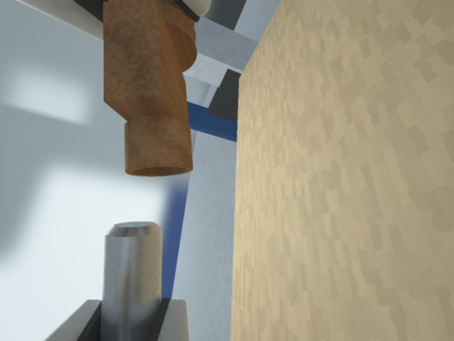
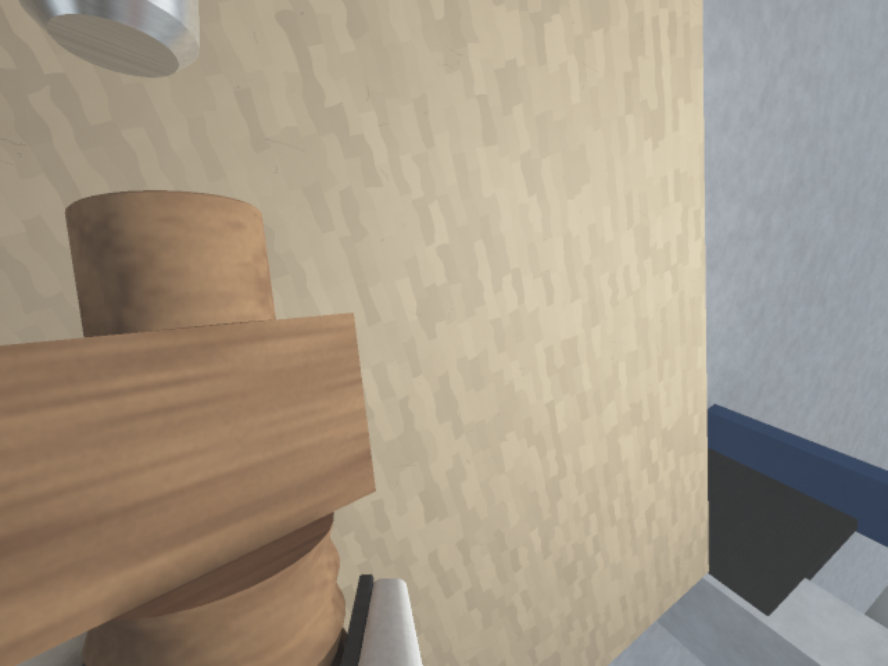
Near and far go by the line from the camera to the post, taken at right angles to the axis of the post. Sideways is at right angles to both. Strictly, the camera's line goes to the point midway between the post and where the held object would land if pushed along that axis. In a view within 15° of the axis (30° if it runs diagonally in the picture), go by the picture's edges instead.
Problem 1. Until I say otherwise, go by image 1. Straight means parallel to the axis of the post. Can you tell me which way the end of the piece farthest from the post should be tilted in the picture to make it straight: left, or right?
Right
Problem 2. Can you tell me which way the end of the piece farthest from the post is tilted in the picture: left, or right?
Left
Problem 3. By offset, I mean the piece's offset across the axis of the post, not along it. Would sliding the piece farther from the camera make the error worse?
Yes
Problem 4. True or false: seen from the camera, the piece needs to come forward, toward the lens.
True
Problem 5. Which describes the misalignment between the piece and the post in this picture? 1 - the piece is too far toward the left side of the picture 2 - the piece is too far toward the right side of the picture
2
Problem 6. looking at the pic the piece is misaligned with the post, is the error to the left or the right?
to the right
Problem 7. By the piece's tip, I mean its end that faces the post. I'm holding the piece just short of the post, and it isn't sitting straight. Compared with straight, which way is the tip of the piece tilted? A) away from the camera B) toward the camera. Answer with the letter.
B
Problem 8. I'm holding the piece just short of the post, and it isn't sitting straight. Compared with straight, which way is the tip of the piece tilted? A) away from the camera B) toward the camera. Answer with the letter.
B
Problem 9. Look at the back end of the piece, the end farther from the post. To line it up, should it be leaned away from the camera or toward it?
Toward it
